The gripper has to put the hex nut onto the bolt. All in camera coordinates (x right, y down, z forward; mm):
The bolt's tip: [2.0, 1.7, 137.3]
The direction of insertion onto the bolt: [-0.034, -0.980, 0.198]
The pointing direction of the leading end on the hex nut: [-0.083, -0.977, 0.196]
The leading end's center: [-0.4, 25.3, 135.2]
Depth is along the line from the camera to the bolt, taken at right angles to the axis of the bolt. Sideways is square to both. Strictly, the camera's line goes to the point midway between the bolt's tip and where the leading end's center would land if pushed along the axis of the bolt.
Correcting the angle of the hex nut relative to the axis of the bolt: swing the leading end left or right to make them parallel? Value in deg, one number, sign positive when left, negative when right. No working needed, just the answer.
-2.8
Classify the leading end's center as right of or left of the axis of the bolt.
left
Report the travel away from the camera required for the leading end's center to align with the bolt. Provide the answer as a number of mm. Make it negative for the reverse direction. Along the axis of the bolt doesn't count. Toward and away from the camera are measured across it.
-2.5
